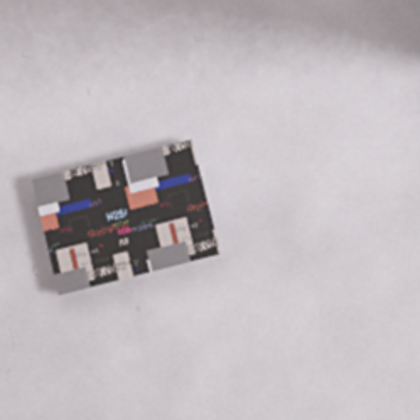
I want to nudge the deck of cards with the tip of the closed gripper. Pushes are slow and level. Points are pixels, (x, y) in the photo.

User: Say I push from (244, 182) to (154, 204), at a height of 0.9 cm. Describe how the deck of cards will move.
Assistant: It slides along with almost no turn.
